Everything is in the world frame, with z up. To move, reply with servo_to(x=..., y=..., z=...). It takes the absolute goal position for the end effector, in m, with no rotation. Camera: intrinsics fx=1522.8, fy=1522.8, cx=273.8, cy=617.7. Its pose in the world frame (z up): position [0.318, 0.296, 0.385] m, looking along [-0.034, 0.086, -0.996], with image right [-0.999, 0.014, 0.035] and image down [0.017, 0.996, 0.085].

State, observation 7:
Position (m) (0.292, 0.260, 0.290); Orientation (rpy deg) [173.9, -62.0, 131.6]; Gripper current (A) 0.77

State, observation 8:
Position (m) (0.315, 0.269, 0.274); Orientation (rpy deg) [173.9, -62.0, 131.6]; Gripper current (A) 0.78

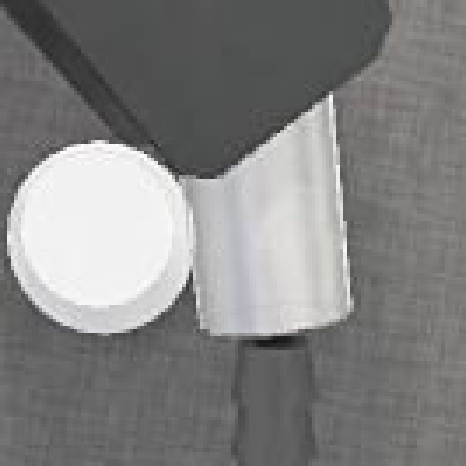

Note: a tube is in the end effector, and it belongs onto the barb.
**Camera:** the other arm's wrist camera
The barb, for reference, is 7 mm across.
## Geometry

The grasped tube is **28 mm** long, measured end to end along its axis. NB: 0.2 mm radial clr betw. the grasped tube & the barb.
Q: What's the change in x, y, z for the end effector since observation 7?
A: (0.023, 0.009, -0.016)

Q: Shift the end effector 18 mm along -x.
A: servo_to(x=0.297, y=0.269, z=0.274)
